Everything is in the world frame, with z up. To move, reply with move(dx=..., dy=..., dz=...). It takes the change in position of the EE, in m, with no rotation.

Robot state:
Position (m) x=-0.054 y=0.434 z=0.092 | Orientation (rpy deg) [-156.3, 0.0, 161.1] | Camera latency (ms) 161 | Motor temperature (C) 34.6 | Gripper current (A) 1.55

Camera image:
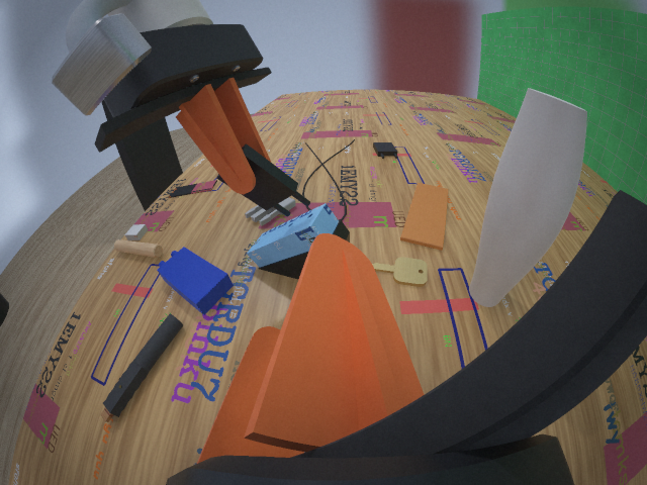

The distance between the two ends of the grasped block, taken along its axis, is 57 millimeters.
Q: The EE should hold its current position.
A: move(dx=0.000, dy=0.000, dz=0.000)
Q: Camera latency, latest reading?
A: 161 ms
